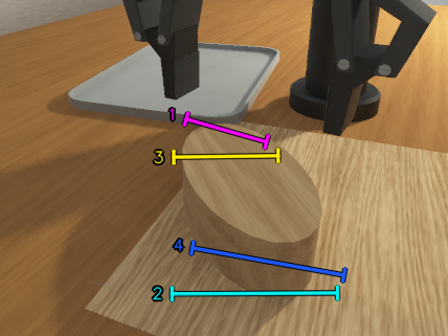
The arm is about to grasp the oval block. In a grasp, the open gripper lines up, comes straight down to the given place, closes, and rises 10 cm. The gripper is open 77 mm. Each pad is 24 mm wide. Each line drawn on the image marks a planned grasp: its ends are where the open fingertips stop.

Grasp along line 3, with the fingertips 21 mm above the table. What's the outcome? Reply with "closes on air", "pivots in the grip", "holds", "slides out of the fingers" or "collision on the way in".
holds
